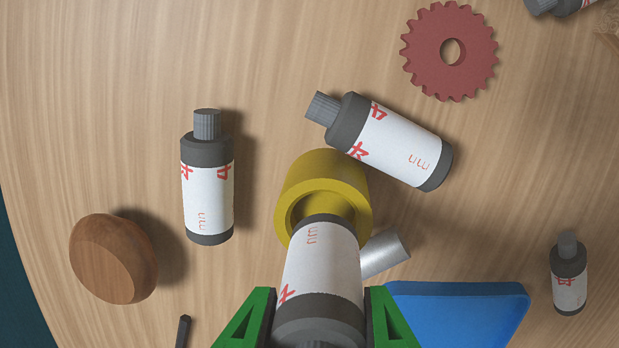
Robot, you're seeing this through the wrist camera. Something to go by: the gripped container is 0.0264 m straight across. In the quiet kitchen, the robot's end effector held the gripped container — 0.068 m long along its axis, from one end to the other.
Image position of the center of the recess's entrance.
[323, 224]
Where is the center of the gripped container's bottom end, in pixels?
[324, 239]
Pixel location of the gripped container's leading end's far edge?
[323, 261]
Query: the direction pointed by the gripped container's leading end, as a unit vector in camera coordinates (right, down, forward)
[0.07, -0.40, 0.91]
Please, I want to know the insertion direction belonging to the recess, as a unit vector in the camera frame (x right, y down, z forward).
[0.08, -0.40, 0.91]
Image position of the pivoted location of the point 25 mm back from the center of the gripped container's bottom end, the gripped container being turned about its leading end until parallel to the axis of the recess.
[321, 280]
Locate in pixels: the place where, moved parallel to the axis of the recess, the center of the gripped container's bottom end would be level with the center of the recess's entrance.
[325, 224]
